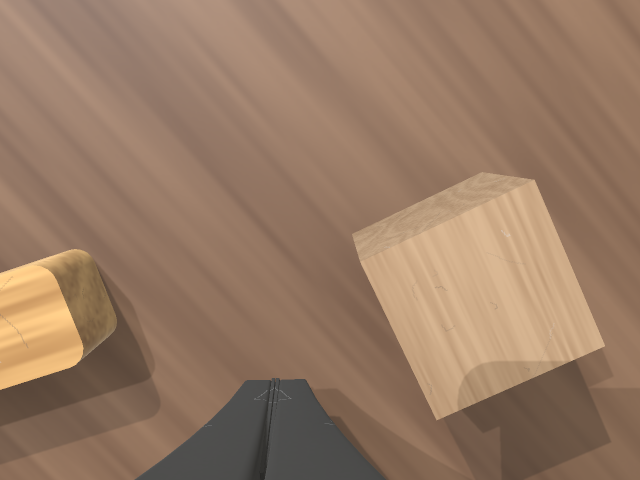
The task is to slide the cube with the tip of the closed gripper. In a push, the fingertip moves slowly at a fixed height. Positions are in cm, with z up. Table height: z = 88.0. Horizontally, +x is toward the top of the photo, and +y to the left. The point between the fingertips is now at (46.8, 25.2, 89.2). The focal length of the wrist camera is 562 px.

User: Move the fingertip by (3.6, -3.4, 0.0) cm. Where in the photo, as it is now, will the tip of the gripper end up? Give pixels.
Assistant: (436, 237)

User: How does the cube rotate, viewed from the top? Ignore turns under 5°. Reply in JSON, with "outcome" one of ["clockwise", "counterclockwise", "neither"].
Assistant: {"outcome": "clockwise"}
